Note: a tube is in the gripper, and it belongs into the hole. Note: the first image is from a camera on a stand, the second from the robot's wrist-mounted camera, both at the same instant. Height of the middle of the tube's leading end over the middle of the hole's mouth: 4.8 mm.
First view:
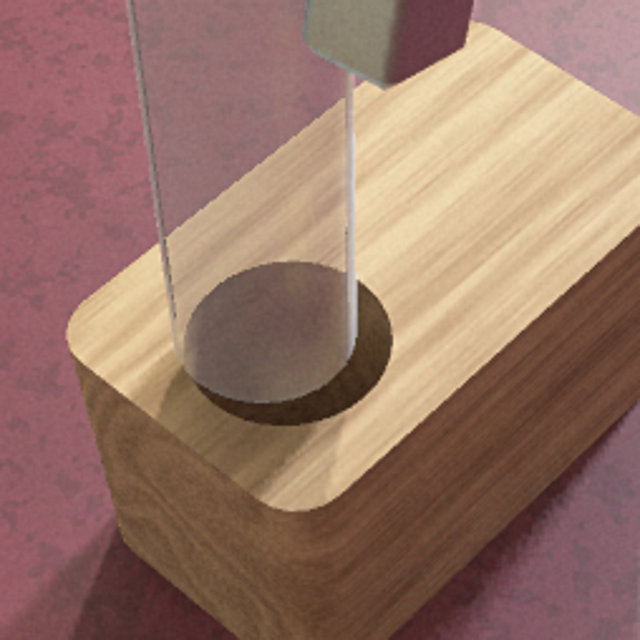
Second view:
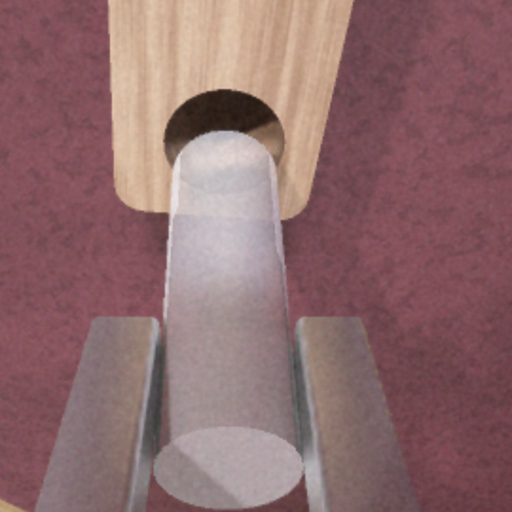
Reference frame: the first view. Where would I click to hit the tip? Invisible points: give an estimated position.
(265, 336)
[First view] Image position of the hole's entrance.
(288, 341)
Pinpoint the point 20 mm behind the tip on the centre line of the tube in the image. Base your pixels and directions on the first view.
(256, 215)
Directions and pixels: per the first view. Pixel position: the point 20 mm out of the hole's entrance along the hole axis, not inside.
(275, 227)
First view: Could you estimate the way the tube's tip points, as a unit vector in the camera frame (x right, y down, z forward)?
[-0.03, 0.54, 0.84]
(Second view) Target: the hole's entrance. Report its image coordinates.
(224, 145)
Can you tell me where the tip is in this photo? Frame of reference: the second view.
(224, 174)
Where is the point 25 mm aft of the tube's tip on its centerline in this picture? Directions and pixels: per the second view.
(225, 252)
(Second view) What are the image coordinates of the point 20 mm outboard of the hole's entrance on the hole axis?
(224, 207)
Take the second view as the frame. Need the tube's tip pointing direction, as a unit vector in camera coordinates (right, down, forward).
[-0.01, -0.76, 0.65]
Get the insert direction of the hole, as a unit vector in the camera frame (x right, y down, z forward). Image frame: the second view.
[0.00, -0.79, 0.61]
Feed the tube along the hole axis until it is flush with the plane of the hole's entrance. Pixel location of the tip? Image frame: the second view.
(224, 161)
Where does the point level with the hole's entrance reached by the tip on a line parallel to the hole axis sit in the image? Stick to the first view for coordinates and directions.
(268, 361)
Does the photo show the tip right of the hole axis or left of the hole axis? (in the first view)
Left
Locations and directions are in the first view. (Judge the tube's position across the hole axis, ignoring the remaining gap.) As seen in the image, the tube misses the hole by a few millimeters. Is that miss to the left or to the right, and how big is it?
To the left, 2.7 mm
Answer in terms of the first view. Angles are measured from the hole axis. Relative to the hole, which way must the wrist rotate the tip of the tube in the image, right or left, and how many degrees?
Right, 2 degrees
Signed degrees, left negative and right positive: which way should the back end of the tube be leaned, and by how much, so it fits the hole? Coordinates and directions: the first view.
-2°
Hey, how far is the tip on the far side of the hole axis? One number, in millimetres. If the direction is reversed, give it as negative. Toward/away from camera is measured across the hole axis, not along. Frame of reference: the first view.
-2.8
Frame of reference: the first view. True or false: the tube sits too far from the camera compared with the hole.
False
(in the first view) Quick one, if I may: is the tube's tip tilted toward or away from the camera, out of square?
Toward
